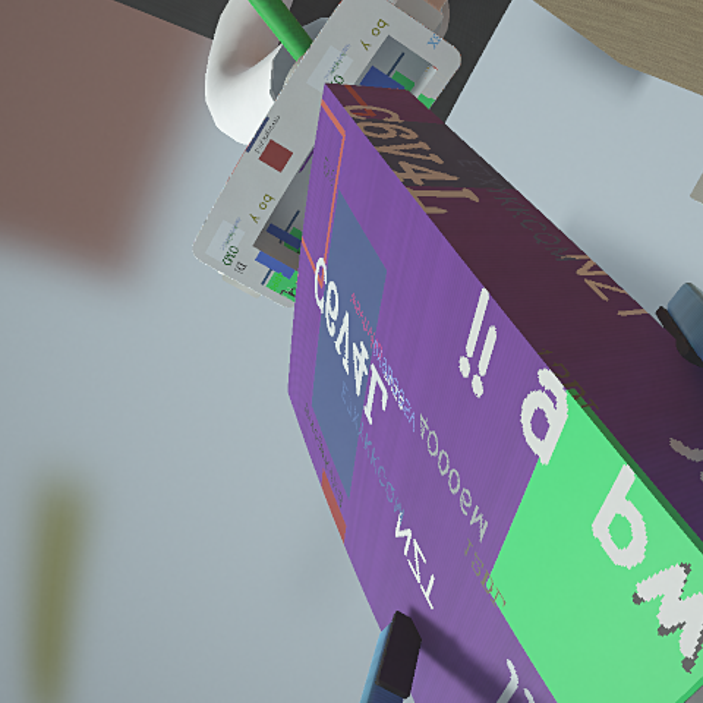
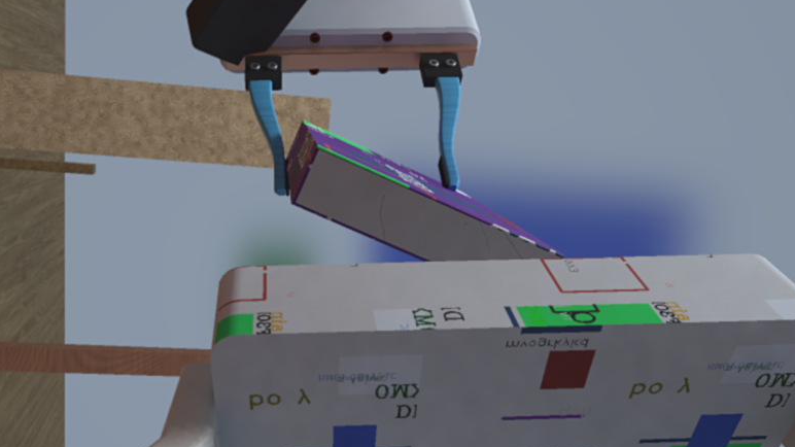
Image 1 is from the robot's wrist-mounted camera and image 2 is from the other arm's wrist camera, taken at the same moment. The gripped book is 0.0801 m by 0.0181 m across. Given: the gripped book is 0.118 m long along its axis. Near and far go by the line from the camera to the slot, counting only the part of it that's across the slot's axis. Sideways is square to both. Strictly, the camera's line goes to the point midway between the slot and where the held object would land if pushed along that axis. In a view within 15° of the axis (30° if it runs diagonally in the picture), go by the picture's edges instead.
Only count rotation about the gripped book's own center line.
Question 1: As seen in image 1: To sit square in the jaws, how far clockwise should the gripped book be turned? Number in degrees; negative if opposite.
24.8
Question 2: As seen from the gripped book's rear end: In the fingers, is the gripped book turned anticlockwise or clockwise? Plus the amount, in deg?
24.8° anticlockwise
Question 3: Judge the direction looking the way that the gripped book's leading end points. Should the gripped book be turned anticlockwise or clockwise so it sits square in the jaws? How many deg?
24.8° clockwise
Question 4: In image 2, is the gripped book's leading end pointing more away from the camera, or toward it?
Toward
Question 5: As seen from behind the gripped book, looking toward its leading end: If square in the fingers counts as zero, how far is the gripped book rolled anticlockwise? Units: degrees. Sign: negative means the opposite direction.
24.8
